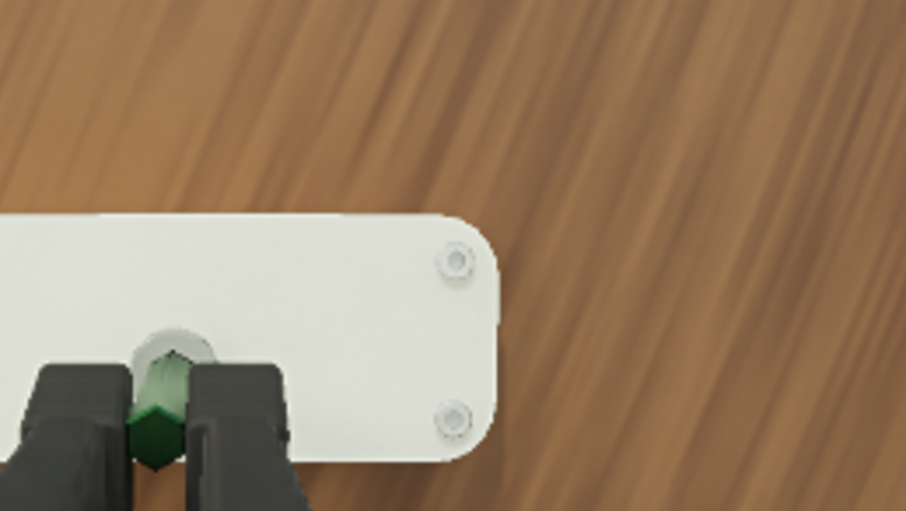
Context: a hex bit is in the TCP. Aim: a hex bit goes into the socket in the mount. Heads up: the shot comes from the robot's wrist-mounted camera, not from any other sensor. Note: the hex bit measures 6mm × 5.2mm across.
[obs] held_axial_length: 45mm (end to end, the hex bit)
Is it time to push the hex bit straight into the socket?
Yes. It's lined up and straight, so push it straight in.

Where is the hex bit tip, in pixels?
[172, 377]

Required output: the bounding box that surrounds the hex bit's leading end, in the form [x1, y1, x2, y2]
[150, 353, 194, 400]

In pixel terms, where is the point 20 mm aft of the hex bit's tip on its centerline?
[166, 399]

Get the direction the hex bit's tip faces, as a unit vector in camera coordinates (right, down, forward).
[0.00, -0.12, 0.99]

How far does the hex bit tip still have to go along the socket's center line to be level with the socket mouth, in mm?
Unclear from nearly end-on: probably 0 to 11 mm. A side view would help.

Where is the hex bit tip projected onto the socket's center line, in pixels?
[172, 377]

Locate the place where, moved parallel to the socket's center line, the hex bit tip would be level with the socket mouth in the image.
[172, 377]
